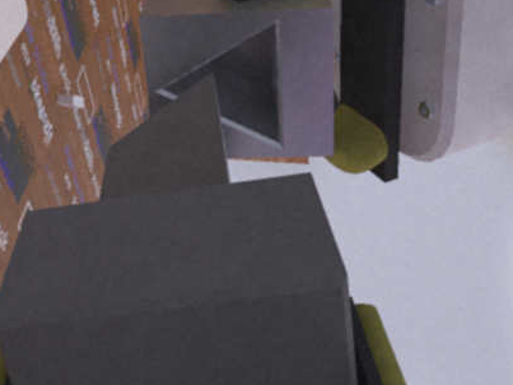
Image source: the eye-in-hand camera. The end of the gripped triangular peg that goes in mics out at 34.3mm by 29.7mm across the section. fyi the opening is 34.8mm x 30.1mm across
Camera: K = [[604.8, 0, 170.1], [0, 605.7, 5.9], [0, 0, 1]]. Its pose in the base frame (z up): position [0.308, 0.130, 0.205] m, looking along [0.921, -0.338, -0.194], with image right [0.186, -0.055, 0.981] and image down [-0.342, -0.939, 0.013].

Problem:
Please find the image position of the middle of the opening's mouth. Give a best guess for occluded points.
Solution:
(238, 88)

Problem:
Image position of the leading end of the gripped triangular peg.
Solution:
(184, 136)

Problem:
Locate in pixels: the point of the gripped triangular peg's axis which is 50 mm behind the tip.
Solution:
(188, 287)

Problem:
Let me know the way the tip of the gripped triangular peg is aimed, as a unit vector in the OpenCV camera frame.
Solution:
[0.01, -0.33, 0.94]

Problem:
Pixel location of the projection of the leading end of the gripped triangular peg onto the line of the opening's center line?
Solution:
(238, 101)

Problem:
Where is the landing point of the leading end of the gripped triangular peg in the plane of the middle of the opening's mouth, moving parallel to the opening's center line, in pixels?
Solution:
(186, 122)

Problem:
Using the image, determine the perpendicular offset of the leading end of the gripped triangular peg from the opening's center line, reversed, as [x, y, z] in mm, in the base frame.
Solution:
[1.2, 10.1, 14.0]

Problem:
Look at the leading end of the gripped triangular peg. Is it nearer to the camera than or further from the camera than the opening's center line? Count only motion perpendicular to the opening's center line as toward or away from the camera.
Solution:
further

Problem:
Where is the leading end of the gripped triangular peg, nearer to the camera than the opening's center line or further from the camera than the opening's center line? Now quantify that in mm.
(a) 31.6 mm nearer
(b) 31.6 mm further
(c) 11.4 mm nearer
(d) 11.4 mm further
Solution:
d

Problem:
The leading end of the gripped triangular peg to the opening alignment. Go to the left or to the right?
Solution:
right

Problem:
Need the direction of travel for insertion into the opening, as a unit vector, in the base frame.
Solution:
[1.00, 0.00, -0.09]

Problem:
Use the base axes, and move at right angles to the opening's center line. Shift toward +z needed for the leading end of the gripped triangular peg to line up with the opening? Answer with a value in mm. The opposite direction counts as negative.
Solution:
14.0

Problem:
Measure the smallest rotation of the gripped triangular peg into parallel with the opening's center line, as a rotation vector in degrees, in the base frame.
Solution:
[0, -6, 0]

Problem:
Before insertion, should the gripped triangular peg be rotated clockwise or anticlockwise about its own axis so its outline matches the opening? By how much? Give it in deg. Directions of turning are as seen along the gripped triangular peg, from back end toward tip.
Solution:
clockwise, 4°

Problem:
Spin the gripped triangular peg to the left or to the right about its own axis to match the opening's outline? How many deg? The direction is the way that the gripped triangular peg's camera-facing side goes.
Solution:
right, 4°

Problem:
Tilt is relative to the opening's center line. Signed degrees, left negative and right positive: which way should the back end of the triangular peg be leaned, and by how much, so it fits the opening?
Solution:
-5°

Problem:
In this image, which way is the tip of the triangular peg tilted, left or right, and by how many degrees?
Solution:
Left, 5 degrees

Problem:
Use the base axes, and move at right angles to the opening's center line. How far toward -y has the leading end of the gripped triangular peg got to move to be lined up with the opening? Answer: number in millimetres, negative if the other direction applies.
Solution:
-10.1
